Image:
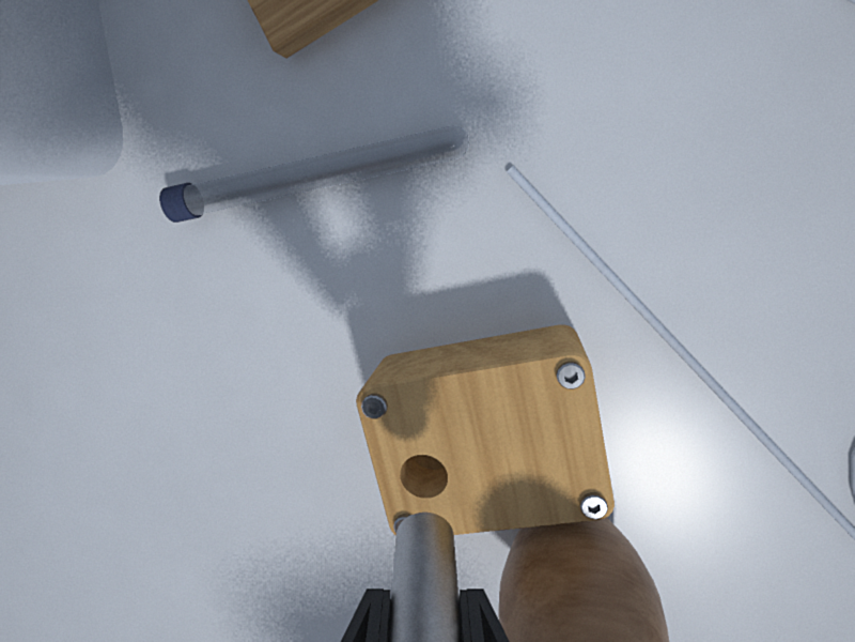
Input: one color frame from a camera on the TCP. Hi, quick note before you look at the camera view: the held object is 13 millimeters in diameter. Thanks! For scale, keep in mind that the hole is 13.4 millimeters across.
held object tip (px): (425, 537)
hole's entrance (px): (423, 476)
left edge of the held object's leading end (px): (396, 531)
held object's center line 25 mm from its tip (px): (425, 628)
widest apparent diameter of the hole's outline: 49 px
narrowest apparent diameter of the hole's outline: 43 px
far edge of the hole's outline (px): (418, 497)
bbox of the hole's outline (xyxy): [400, 454, 447, 498]
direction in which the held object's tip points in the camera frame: [0.00, -0.27, 0.96]
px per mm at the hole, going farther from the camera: 3.2
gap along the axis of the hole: 28.3 mm
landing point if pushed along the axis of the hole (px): (440, 472)
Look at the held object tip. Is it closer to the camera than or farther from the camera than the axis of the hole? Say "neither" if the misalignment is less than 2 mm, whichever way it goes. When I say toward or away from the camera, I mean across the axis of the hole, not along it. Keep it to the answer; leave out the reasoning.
closer
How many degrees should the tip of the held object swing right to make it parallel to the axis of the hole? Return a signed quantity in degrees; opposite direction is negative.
+9
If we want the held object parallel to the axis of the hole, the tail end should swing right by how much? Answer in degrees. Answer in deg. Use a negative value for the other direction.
-9
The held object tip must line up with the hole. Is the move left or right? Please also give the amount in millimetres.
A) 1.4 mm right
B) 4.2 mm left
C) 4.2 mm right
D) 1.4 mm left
B
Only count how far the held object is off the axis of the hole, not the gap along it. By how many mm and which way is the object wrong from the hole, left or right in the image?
4.2 mm right
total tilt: 9°
